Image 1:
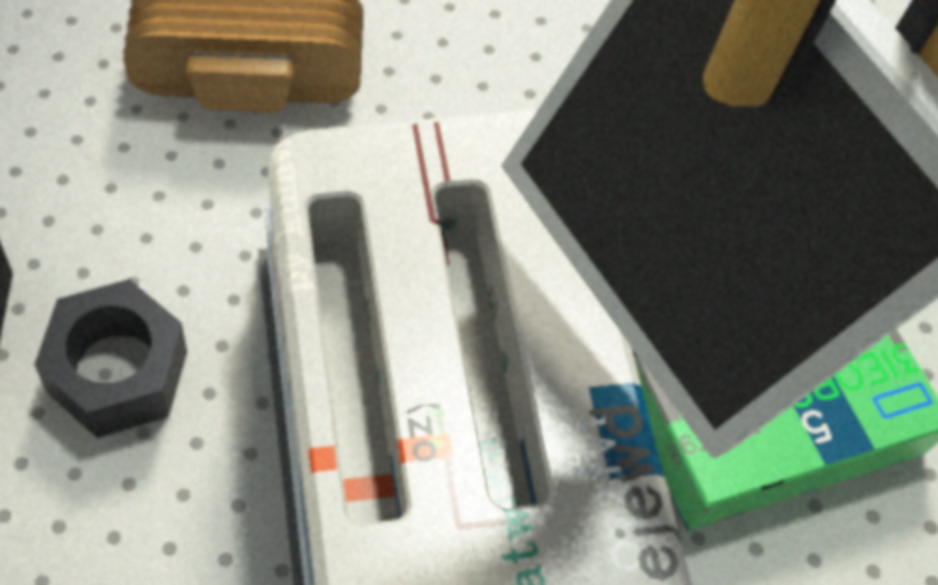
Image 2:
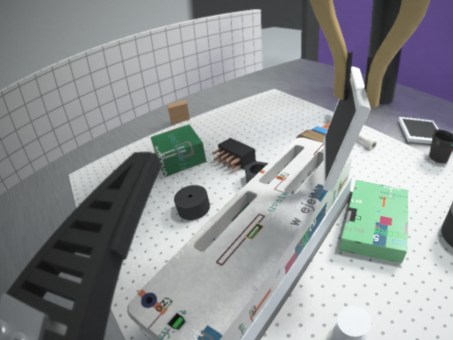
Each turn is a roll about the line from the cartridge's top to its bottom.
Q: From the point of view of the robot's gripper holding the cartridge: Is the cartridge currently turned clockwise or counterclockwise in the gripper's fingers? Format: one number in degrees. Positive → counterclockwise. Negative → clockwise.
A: +32
